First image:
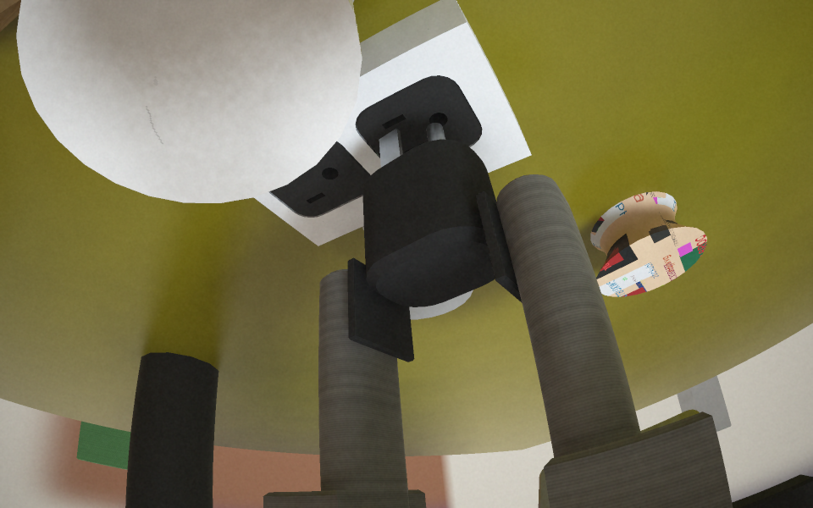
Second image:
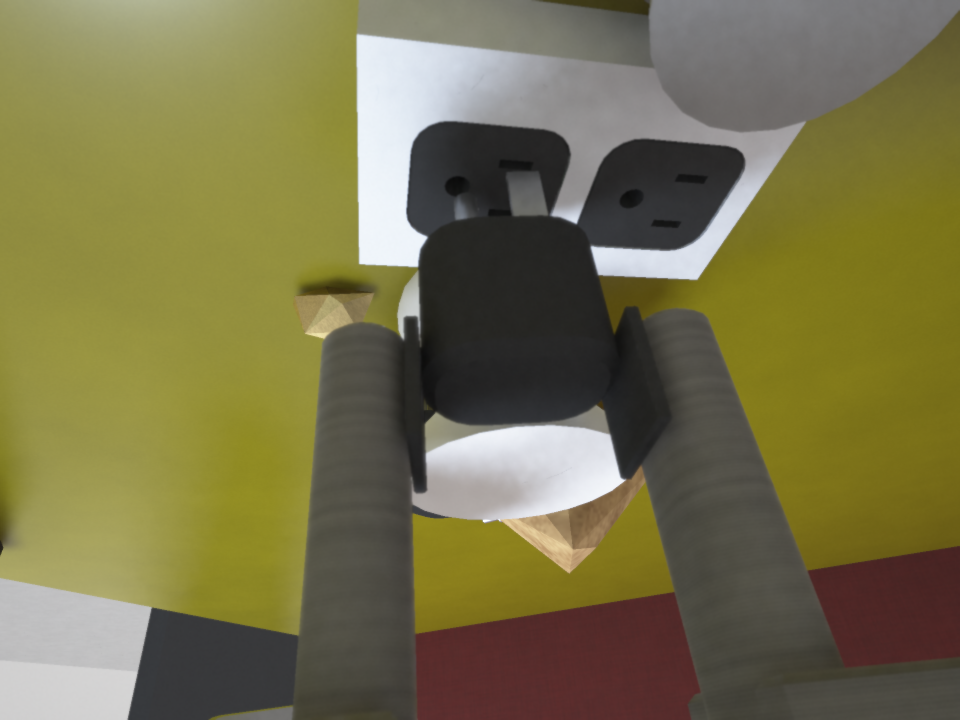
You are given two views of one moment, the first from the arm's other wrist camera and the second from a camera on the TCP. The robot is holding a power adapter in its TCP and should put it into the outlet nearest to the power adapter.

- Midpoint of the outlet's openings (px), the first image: [420, 128]
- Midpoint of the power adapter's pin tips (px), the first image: [417, 138]
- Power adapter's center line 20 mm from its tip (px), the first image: [425, 188]
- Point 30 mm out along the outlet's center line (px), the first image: [433, 206]
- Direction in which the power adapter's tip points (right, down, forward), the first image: [-0.09, -0.82, 0.56]
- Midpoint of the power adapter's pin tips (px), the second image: [494, 199]
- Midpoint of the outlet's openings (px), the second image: [485, 188]
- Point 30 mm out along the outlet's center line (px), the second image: [501, 299]
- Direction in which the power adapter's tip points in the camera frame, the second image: [-0.08, -0.82, 0.56]
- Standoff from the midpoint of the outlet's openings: 3 mm
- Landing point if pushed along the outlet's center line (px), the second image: [492, 188]
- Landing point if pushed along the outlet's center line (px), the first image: [416, 130]
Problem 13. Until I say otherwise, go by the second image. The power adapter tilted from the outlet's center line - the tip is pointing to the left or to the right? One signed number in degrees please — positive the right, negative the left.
0
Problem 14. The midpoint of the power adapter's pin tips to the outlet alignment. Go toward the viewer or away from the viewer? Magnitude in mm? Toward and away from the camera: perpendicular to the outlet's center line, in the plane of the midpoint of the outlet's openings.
0 mm
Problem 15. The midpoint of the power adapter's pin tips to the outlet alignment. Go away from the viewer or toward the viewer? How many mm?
0 mm
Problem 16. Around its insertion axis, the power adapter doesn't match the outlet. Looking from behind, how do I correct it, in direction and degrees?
Clockwise by 7°
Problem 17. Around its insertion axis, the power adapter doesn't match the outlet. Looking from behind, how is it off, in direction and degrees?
Counter-clockwise by 7°
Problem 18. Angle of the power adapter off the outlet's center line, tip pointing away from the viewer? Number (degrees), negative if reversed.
0
